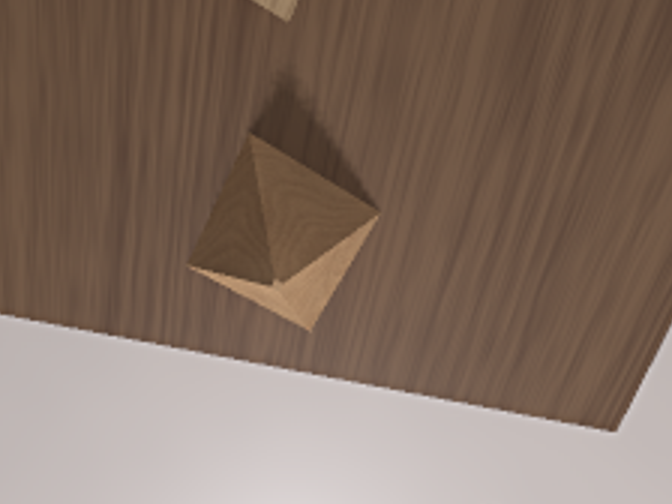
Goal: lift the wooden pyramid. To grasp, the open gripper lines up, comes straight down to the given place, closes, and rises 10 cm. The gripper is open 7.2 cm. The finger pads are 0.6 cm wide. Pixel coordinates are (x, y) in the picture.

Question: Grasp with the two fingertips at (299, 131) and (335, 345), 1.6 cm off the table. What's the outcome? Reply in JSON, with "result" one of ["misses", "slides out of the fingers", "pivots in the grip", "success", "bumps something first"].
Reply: {"result": "slides out of the fingers"}
